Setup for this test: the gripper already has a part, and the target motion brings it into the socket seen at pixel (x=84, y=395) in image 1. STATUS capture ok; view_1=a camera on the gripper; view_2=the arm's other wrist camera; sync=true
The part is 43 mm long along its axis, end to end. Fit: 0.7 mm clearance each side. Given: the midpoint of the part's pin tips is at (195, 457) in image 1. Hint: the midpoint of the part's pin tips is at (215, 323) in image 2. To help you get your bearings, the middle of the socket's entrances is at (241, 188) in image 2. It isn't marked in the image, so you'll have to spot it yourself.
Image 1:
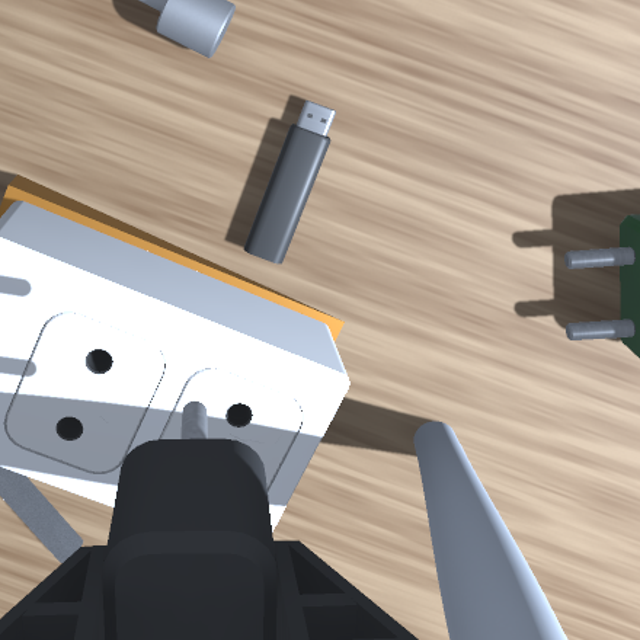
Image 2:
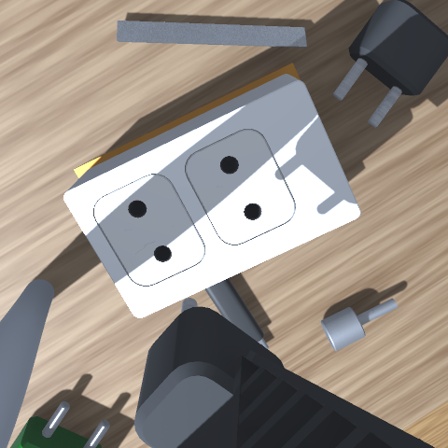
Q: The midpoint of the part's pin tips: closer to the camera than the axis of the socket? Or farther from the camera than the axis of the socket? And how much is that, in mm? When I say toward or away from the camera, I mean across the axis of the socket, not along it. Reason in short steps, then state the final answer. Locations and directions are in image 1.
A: Image 1: tip at (195, 457), socket at (84, 395)
Image 2: tip at (215, 323), socket at (241, 188)
Let g be the gap along the axis, d the offset away from image 1's camera, and s the offset to the right in image 1
s ≈ 24.3 mm
In image 1 it looks 6.0 mm out along the axis: 0.49 g + 0.87 d - 0.11 s = 6.0
In image 2 it looks 36.2 mm out along the axis: 0.29 g - 0.82 d + 0.5 s = 36.2
Solving: g = 42.9 mm, d = -14.2 mm
Answer: 14.2 mm closer

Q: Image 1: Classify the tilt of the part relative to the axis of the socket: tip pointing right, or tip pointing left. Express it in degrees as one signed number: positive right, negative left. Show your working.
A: Tip at (195, 457)
30 mm back along its center line: (192, 573)
If it were straight, that would be at (195, 573)
The difference has a component of 3.0 px left
At about 6.83 px/mm, that's 3.0 / 6.83 = 0.4 mm
Its back end leans asin(0.4 / 30) = 1° that way, so its tip points right
Answer: 1

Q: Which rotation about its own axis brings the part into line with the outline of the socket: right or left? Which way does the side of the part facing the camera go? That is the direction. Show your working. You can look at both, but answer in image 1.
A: Across its tip, its midline runs from (183, 457) to (206, 457)
Matched to the socket, that would run from (184, 453) to (205, 461)
So it's rolled about 24° left
Answer: Right

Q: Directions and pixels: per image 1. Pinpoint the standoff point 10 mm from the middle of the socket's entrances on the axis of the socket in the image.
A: (78, 417)

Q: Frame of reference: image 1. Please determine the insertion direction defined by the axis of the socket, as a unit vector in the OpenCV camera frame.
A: [-0.03, -0.26, 0.97]

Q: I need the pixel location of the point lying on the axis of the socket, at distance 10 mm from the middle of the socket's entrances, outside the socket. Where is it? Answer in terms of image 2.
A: (242, 197)

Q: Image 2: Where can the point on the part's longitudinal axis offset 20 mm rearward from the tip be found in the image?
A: (216, 366)

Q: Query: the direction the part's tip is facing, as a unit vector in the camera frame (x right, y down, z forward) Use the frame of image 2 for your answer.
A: [-0.06, -0.24, 0.97]

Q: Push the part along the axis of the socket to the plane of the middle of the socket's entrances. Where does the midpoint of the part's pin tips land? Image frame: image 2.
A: (215, 259)

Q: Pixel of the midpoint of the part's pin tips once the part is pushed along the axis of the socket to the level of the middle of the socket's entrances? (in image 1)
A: (195, 354)
